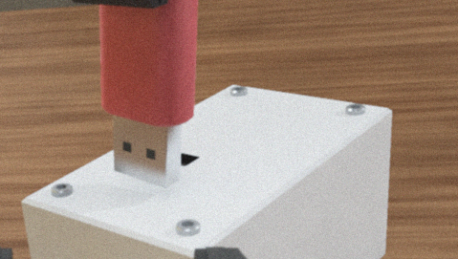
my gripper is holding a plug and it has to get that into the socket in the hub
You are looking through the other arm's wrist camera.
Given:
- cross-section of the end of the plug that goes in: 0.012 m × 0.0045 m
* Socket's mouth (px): [167, 155]
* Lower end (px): [146, 176]
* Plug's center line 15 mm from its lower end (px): [146, 96]
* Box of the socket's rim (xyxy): [134, 145, 201, 166]
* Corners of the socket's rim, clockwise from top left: [134, 154], [150, 145], [201, 156], [185, 166]
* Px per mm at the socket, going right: 5.1
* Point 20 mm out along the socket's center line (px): [159, 57]
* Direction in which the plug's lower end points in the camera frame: [0.02, 0.90, 0.43]
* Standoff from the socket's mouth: 2.7 mm
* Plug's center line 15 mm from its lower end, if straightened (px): [138, 97]
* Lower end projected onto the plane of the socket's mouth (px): [147, 189]
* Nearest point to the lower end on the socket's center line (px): [166, 143]

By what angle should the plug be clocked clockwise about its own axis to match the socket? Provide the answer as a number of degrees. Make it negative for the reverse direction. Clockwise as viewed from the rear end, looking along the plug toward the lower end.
+1.0

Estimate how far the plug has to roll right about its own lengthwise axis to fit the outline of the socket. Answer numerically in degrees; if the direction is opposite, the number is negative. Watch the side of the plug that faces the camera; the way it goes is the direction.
-1.0

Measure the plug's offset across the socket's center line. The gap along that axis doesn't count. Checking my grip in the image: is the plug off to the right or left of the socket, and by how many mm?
Left, 4.2 mm

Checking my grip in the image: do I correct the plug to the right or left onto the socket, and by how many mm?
Right, 4.2 mm

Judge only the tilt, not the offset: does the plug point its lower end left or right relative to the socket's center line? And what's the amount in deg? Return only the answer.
Left, 5.3 degrees

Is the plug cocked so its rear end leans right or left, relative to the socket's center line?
Right

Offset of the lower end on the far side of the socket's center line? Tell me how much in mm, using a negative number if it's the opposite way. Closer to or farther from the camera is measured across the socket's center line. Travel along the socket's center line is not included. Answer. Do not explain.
-14.5

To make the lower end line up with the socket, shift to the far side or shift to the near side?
Far side
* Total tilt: 5.3 degrees
